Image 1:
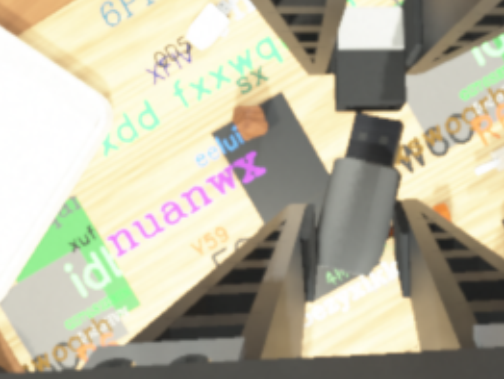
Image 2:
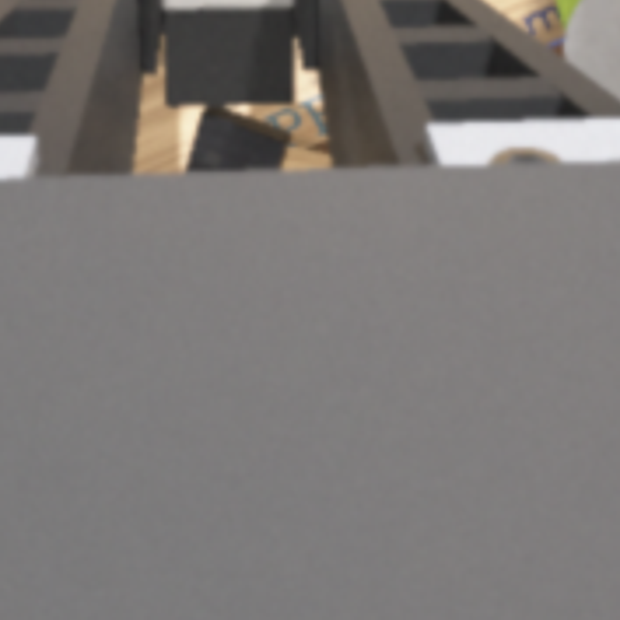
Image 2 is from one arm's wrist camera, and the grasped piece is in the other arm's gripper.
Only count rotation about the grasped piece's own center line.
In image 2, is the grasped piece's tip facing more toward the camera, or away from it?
Toward
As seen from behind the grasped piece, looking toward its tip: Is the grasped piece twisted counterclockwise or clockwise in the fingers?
Counterclockwise
